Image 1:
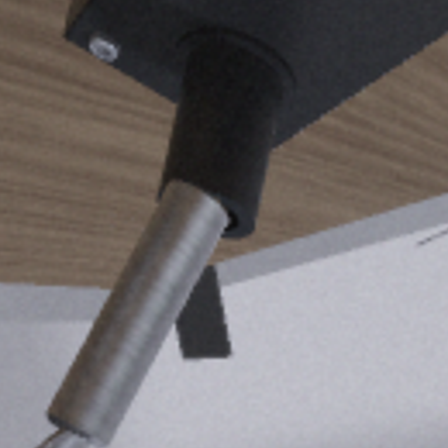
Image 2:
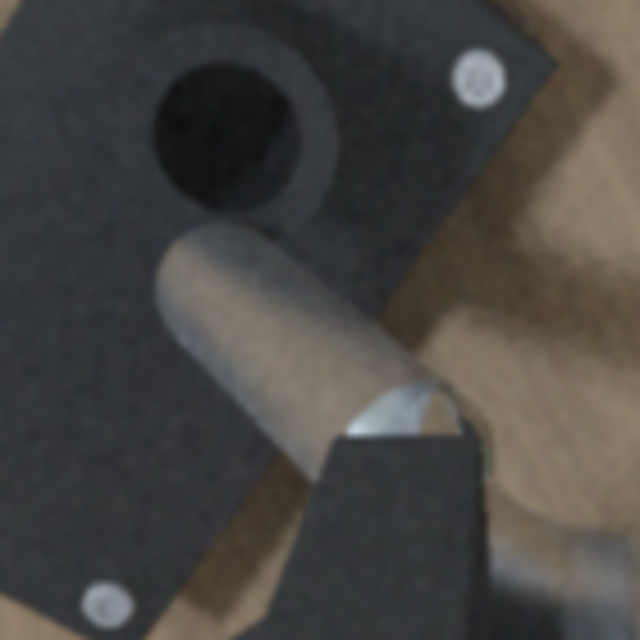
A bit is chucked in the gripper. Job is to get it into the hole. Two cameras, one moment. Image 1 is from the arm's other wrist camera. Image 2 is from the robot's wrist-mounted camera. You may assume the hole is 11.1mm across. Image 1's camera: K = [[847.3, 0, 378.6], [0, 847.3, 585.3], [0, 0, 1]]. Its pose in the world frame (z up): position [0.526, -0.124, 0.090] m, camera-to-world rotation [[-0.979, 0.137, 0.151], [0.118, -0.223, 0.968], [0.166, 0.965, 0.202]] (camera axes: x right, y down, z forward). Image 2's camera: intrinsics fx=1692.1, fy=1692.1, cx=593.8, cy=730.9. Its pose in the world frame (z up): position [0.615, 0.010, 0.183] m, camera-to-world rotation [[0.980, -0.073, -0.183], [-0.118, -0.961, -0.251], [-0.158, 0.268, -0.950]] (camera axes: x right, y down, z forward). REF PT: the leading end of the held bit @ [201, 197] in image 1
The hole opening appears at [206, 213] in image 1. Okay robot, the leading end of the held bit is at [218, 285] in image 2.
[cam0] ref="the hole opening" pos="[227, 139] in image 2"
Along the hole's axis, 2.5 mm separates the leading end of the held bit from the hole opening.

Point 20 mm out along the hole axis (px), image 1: [182, 328]
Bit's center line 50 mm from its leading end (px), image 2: [479, 523]
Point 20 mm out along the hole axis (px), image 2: [232, 208]
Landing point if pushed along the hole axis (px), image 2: [218, 276]
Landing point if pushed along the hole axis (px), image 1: [205, 181]

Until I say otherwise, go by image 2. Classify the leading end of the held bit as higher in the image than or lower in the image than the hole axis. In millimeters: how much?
Lower, 10 mm

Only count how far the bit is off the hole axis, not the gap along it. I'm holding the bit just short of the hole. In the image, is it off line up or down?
down

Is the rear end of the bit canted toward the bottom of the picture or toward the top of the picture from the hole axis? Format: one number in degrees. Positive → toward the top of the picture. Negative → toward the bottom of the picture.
1

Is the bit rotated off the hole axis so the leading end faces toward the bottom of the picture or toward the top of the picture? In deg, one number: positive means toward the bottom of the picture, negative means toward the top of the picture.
1

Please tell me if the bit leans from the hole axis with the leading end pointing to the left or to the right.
Left

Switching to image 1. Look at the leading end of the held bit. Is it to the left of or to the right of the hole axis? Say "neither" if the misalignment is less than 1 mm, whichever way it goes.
Left

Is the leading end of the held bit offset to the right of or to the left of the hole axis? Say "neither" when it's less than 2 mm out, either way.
neither
